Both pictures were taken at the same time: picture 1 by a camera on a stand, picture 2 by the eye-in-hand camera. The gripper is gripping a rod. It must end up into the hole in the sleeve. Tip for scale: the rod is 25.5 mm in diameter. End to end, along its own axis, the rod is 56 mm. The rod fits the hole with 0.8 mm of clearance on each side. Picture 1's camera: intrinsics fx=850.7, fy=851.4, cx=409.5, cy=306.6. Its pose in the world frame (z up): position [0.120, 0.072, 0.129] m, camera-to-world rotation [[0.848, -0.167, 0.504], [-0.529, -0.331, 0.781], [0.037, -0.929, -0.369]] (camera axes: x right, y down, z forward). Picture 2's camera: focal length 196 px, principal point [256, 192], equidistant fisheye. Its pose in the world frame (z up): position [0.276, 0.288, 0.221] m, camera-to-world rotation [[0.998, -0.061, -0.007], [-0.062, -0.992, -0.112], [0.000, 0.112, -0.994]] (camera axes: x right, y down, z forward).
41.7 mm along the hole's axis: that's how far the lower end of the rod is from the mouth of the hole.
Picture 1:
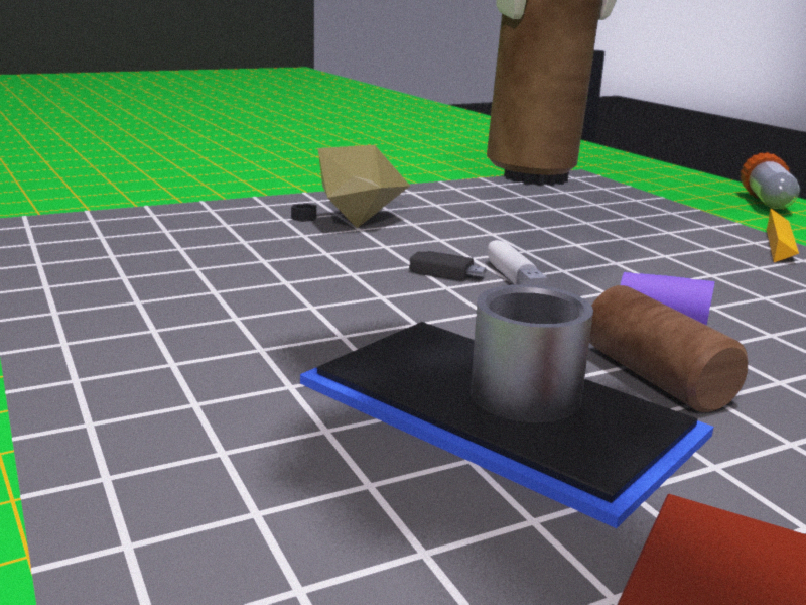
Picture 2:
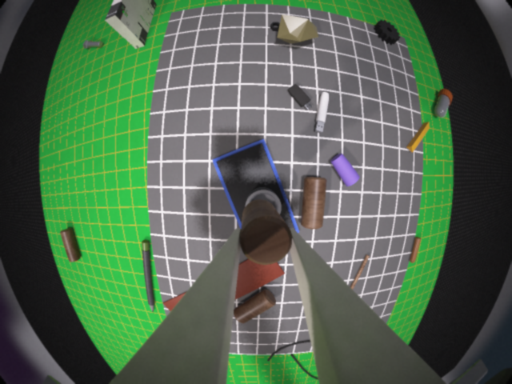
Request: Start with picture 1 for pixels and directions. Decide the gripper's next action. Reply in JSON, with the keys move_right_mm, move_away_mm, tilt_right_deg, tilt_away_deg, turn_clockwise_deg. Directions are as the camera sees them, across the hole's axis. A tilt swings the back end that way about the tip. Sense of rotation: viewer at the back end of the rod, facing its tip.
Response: {"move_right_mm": 4.9, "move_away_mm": 0.9, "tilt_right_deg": -2, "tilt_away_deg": -2, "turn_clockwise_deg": 0}
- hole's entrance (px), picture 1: [534, 304]
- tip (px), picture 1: [530, 166]
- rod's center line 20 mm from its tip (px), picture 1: [539, 93]
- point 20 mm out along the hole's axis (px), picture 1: [540, 240]
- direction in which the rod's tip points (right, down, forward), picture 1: [-0.08, 0.93, 0.35]
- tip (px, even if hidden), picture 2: [259, 215]
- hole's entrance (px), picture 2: [263, 207]
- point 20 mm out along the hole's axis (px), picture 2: [264, 212]
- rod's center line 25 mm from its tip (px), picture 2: [262, 225]
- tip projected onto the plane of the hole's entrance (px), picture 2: [258, 205]
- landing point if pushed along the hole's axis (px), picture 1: [518, 304]
